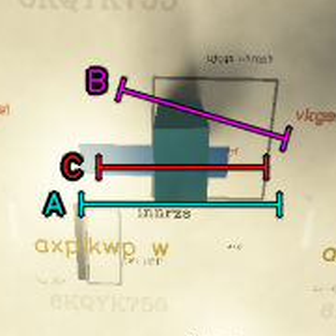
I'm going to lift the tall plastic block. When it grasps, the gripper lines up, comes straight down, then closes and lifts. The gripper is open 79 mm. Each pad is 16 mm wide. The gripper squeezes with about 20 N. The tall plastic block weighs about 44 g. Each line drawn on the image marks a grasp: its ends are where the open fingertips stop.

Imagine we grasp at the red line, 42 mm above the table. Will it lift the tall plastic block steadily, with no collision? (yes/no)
yes
